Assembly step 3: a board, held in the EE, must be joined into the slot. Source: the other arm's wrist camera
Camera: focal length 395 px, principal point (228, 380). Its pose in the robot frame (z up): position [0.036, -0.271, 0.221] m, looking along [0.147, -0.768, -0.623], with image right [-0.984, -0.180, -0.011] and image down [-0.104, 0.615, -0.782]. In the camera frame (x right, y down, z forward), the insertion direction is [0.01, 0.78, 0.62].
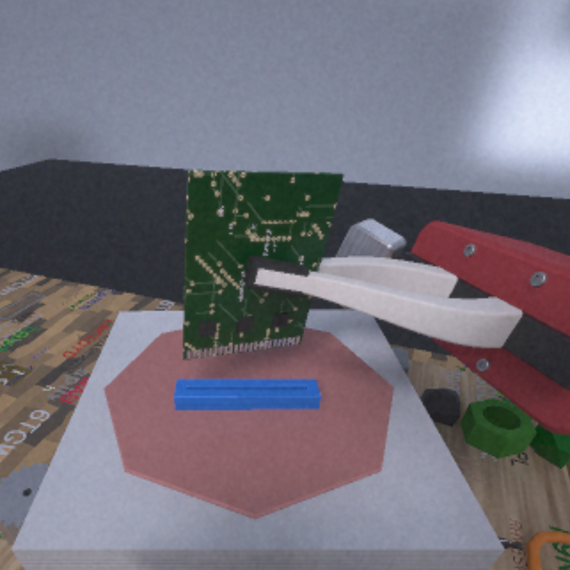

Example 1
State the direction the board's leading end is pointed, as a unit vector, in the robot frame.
[0.11, 0.00, -0.99]
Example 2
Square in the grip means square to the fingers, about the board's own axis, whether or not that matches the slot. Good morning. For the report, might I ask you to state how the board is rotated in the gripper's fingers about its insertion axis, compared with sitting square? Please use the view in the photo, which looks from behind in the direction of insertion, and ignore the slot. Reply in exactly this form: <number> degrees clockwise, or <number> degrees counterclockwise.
11 degrees counterclockwise
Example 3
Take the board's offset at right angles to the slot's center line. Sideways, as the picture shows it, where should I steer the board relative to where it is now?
Further right
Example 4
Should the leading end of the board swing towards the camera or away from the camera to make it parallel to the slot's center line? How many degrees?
1° towards
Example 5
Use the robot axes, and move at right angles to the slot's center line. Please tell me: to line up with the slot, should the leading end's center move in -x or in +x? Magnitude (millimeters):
1.6 mm -x
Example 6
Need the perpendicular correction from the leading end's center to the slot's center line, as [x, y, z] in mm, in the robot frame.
[-1.6, 2.1, 0.0]
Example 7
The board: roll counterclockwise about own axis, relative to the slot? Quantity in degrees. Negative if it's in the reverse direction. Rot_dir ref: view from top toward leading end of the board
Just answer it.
+20
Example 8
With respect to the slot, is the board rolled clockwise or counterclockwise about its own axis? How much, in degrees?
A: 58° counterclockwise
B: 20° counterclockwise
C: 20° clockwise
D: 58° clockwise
B
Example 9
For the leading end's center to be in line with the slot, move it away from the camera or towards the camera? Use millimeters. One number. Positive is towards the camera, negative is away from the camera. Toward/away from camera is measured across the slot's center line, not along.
+2.3
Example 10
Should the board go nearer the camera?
Yes
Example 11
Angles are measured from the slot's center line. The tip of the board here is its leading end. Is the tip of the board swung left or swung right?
It's swung left.
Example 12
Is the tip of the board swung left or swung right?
It's swung left.
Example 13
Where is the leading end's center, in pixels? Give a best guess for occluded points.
(244, 350)
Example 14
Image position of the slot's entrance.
(246, 387)
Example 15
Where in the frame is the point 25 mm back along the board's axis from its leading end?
(253, 290)
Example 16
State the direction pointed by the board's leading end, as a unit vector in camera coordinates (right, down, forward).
[-0.09, 0.76, 0.64]
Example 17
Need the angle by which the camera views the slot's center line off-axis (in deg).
50
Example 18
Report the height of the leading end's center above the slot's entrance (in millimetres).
16.0
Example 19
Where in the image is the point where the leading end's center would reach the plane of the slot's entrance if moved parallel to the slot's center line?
(243, 383)
